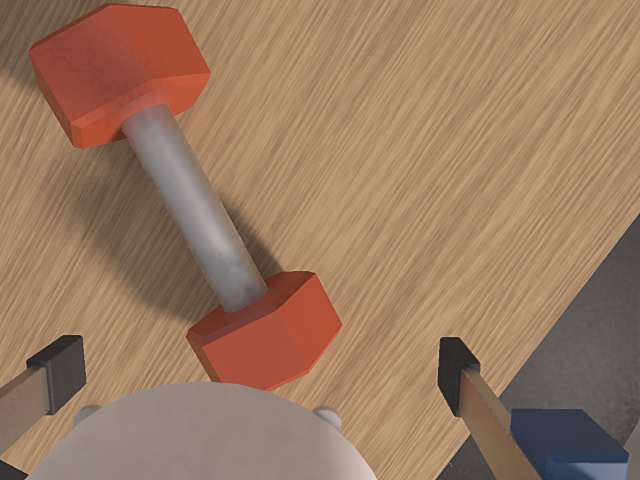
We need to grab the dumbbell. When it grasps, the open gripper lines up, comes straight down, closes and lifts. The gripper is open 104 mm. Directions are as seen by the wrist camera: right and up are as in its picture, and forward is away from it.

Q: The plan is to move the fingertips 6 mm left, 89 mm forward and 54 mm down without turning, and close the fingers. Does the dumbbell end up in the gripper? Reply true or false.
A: false

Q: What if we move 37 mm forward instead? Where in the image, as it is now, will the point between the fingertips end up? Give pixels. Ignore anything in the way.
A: (274, 334)

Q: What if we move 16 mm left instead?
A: (209, 360)
